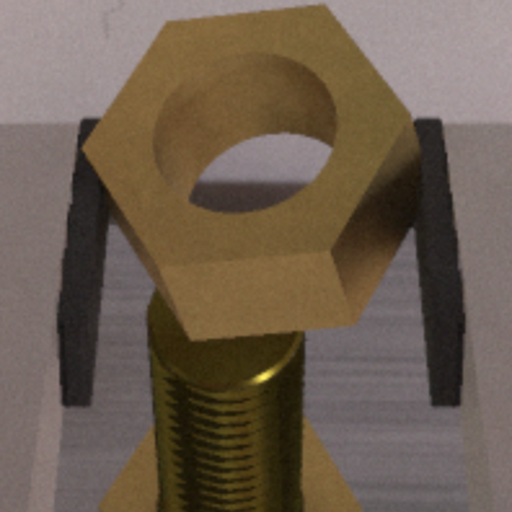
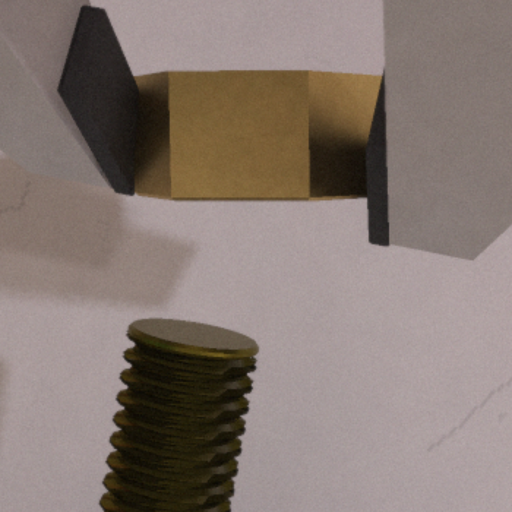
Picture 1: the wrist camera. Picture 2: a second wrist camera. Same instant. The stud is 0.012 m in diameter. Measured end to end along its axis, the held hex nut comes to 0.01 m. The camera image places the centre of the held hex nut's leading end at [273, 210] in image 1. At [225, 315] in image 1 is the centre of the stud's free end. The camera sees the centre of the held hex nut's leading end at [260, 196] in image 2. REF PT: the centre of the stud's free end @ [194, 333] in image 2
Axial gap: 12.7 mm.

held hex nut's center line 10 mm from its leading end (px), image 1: [245, 132]
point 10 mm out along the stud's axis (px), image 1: [224, 246]
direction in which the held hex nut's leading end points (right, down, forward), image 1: [0.19, 0.64, 0.75]
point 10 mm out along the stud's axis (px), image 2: [213, 220]
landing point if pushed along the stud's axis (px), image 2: [235, 338]
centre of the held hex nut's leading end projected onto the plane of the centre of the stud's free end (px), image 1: [272, 299]
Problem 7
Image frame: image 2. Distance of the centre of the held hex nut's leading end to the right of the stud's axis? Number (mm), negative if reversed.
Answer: 4
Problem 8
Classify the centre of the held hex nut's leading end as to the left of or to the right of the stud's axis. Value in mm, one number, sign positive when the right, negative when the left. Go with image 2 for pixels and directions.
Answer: 4
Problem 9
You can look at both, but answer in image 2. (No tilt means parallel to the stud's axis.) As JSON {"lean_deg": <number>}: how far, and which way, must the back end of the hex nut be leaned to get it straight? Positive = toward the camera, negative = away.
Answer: {"lean_deg": 2}
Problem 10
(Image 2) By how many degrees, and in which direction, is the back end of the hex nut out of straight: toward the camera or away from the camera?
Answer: 2°, away from the camera
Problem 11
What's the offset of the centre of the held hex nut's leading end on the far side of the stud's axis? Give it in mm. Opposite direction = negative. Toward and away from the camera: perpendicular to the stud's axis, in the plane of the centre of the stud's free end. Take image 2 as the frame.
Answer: 1
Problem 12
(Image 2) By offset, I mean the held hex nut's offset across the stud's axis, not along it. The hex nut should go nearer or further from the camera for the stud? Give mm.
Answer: Nearer, 1 mm.
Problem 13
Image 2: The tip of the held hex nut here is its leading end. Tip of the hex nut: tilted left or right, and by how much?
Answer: Right by 11°
